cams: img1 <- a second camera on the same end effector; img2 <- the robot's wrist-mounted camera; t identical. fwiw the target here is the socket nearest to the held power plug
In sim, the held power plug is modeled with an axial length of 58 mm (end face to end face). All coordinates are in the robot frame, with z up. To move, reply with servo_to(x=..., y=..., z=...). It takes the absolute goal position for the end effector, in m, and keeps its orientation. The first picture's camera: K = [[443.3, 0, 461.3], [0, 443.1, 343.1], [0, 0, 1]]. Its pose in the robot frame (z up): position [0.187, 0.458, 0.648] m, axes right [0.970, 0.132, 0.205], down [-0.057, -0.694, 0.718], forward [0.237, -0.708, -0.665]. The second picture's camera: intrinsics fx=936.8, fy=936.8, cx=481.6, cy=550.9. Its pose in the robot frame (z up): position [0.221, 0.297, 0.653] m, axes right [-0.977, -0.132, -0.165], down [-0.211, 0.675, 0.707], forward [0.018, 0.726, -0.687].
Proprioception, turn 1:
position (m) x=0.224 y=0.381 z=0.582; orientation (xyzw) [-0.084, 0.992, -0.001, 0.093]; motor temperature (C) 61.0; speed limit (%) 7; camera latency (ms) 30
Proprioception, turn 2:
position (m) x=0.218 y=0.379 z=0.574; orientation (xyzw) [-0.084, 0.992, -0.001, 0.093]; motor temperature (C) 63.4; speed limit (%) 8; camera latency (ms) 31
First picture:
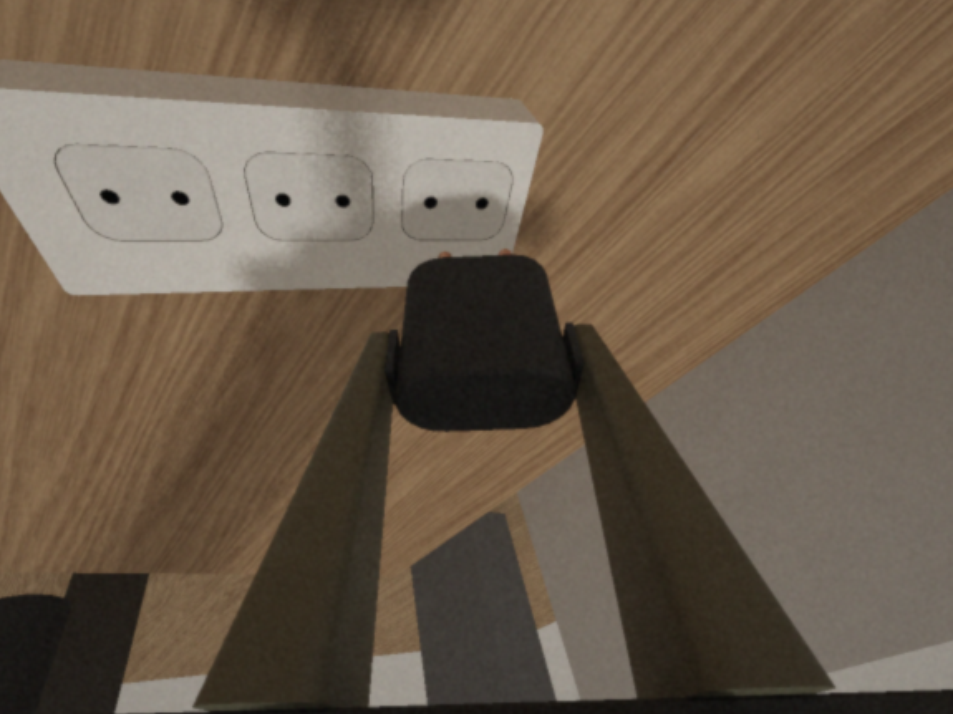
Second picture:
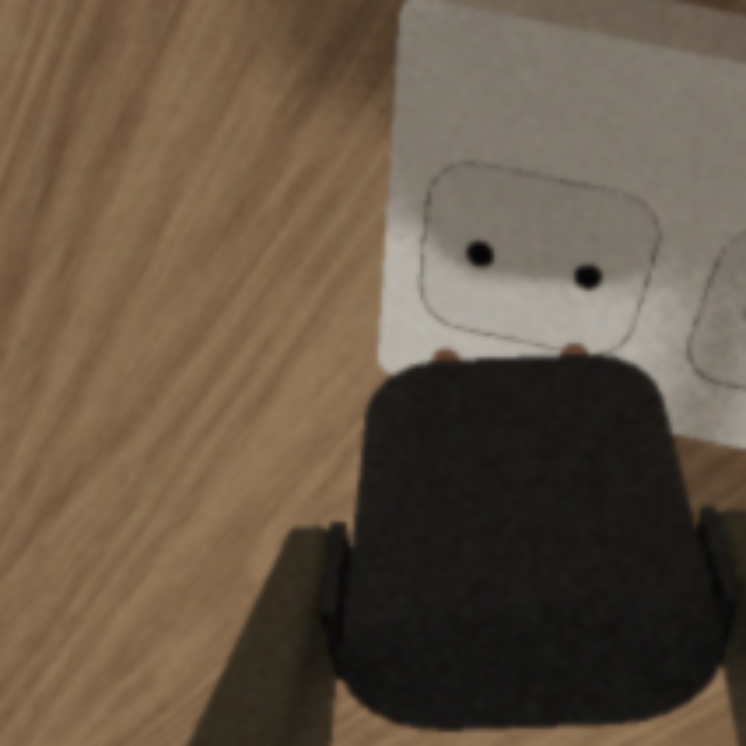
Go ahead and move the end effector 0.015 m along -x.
servo_to(x=0.203, y=0.379, z=0.574)

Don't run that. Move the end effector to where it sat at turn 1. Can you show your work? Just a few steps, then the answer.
Now at x=0.218 y=0.379 z=0.574
Move by x=0.006 y=0.002 z=0.008
x: 0.218 + 0.006 = 0.224
y: 0.379 + 0.002 = 0.381
z: 0.574 + 0.008 = 0.582
Final answer: servo_to(x=0.224, y=0.381, z=0.582)
